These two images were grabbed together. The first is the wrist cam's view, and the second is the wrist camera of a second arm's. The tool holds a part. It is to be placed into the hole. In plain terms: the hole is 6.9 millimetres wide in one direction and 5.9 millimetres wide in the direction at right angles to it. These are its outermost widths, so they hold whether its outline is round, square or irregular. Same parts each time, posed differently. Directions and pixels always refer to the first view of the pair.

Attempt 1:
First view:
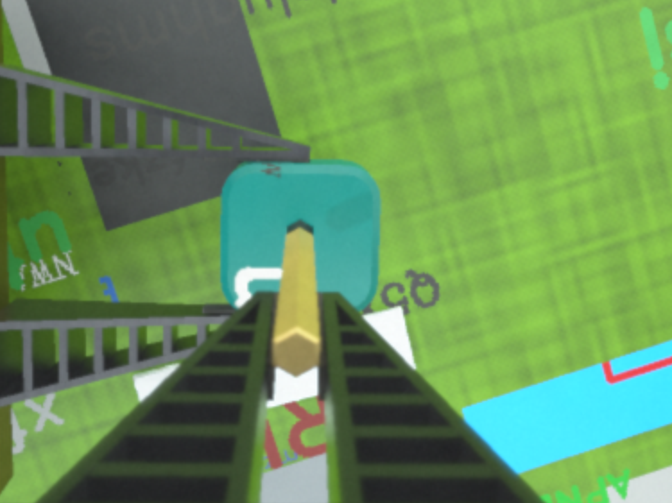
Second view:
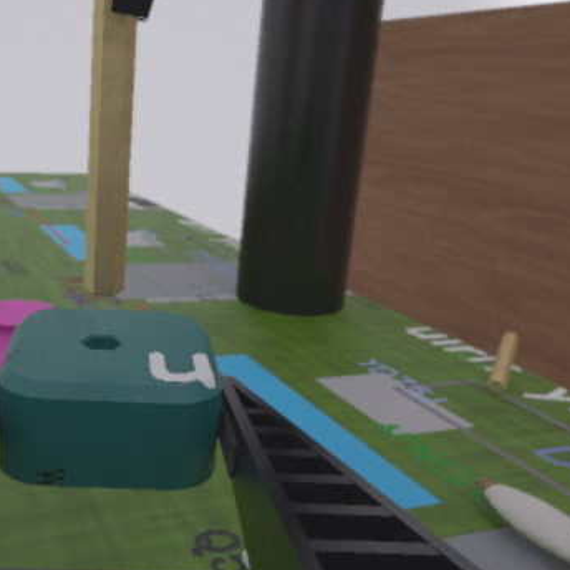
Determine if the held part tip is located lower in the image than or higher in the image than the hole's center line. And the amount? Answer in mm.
0.0 mm

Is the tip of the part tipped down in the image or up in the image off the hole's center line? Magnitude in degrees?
0°

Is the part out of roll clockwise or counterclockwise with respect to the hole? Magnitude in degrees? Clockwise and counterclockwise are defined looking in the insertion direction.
0°

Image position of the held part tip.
(299, 242)

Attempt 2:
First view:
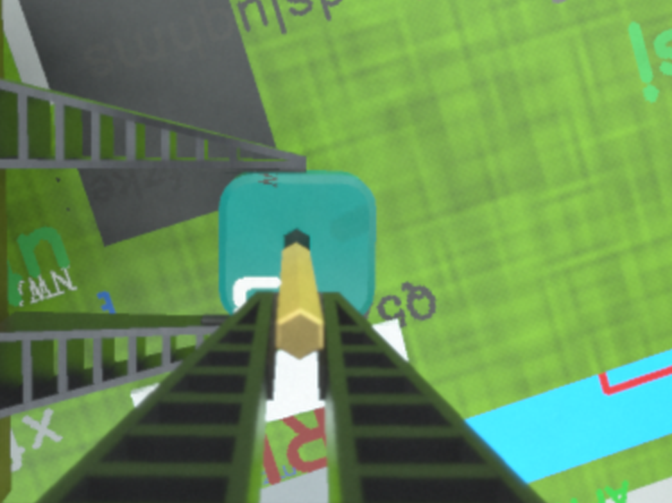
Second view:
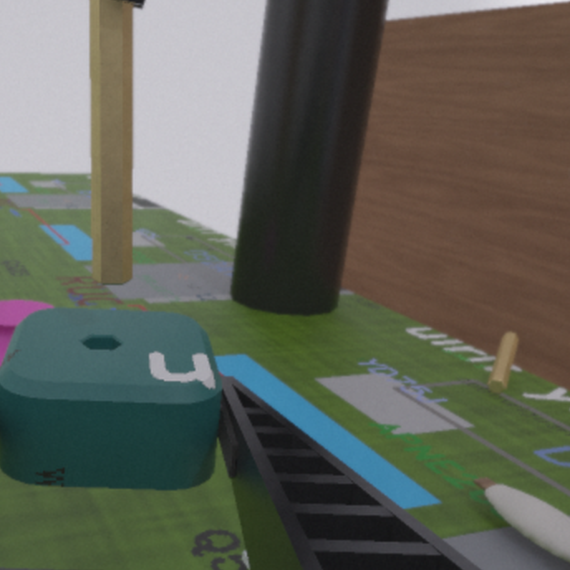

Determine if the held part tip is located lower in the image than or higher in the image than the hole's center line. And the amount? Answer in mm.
lower, 1.3 mm

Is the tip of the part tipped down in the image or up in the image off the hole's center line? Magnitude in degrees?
down, 2°

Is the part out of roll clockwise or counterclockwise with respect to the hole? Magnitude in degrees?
0°

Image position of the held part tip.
(295, 258)

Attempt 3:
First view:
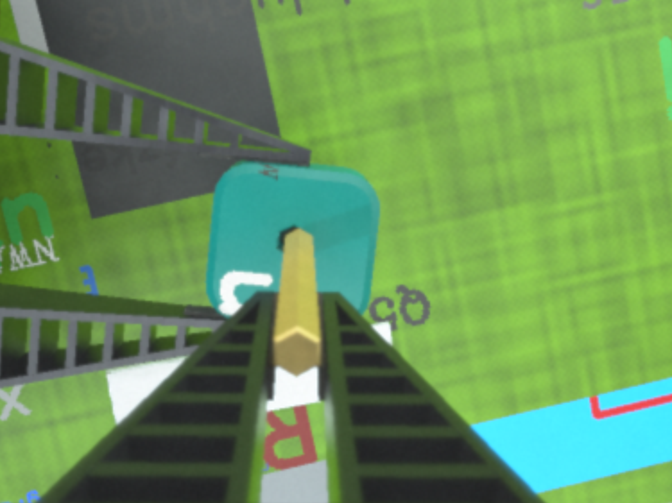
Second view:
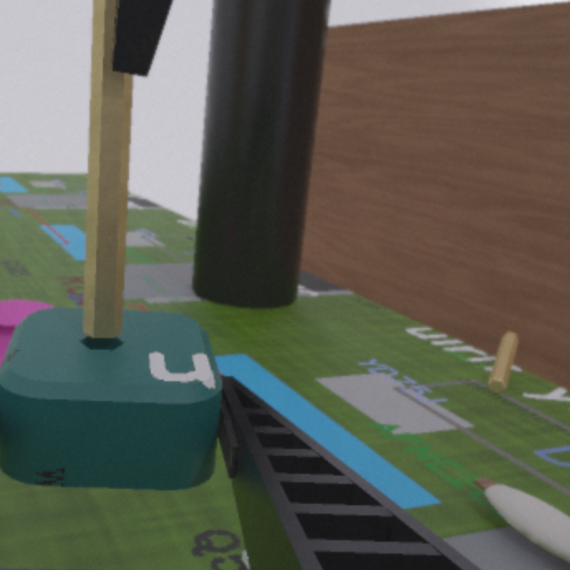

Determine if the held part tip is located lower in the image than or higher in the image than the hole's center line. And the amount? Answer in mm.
lower, 0.1 mm

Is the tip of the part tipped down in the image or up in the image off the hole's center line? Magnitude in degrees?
0°

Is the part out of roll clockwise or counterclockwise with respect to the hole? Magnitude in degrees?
counterclockwise, 5°

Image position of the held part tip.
(298, 243)

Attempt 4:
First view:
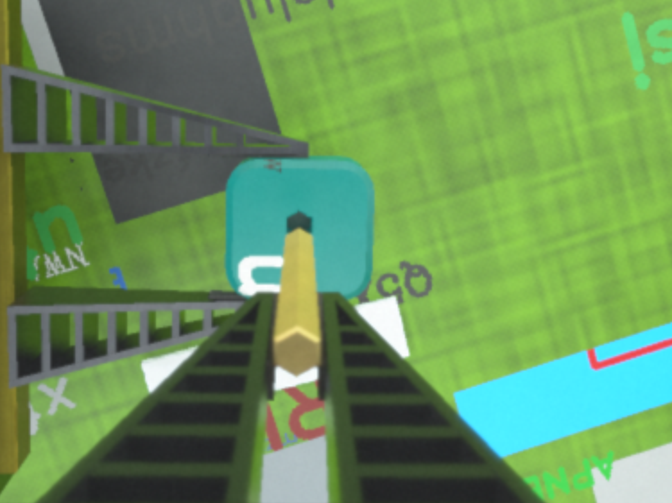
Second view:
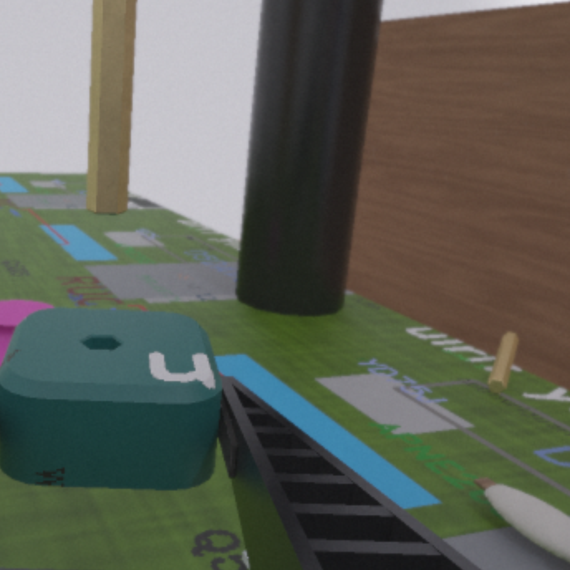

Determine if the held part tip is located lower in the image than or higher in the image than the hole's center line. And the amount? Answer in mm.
0.0 mm

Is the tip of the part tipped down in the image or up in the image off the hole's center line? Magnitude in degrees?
0°

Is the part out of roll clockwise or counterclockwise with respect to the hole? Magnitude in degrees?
0°

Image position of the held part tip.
(298, 243)

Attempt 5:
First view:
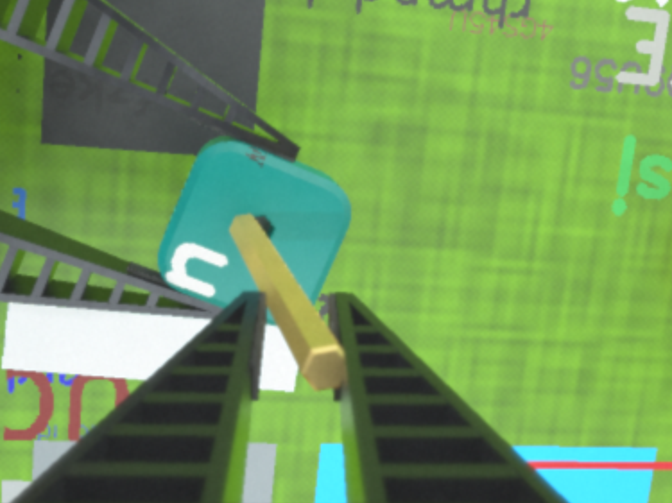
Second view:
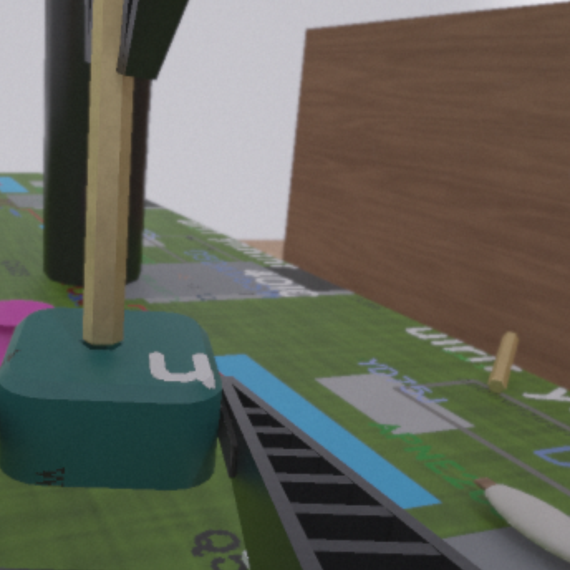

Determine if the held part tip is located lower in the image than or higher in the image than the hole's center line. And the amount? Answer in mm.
higher, 1.1 mm

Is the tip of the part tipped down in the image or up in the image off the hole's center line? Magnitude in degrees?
up, 3°

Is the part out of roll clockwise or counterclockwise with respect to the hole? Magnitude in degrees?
clockwise, 1°

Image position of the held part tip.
(244, 227)
